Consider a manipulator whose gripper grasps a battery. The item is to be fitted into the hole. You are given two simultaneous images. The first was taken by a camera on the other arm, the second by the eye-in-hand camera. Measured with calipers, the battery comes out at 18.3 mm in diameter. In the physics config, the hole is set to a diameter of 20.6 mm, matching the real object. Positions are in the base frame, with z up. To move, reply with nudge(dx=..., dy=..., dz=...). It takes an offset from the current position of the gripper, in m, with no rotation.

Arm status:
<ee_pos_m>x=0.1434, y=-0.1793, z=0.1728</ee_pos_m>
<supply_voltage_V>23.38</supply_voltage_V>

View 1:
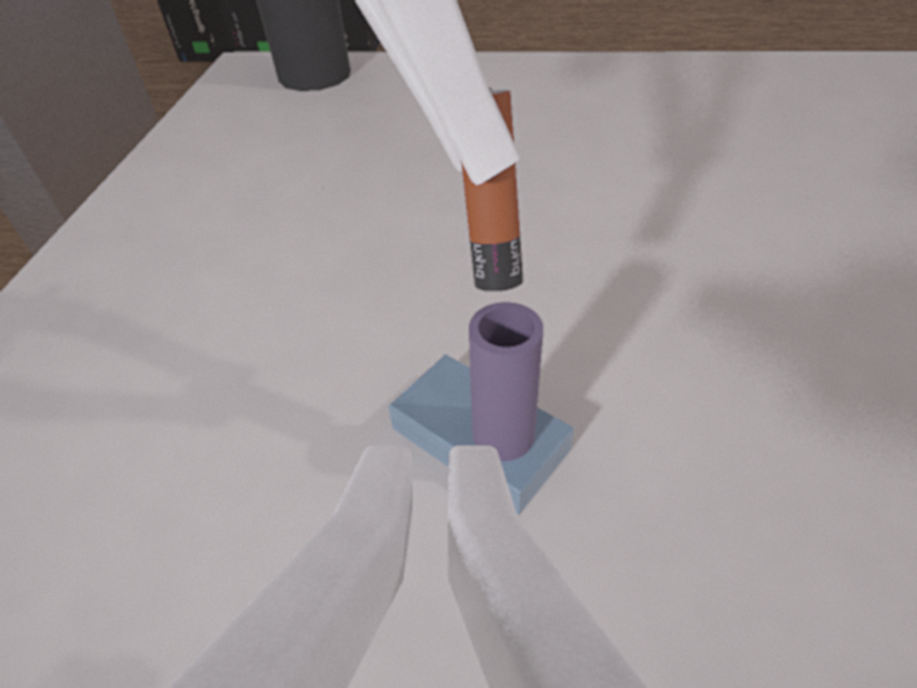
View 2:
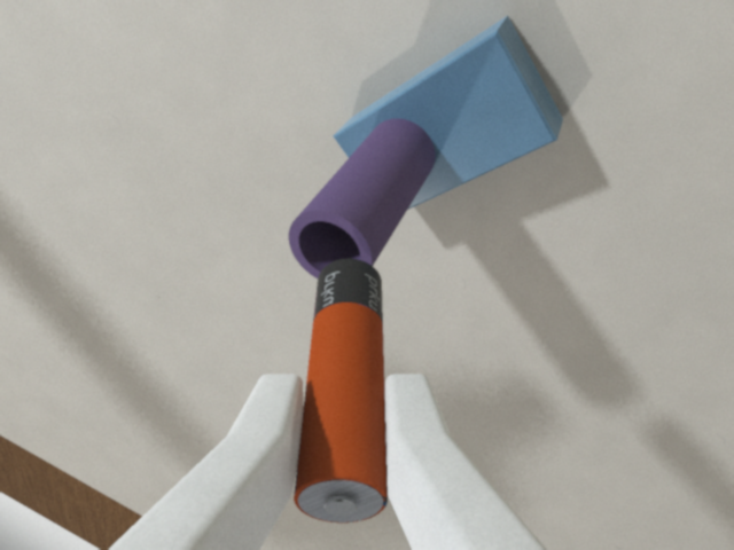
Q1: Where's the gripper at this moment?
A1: x=0.1434, y=-0.1793, z=0.1728
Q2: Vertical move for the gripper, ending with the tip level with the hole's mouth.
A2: nudge(dx=0.0000, dy=0.0000, dz=-0.0113)
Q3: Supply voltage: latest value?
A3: 23.38 V
